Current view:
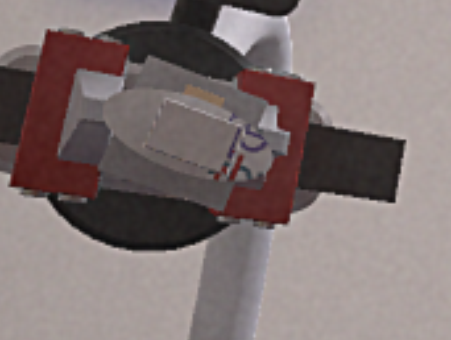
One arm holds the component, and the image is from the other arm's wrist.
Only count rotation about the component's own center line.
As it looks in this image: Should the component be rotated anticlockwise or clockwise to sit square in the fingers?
anticlockwise
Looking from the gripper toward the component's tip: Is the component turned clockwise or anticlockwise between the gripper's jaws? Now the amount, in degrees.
anticlockwise, 11 deg
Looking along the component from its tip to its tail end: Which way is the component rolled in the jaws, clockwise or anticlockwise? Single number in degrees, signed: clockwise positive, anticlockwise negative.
+11
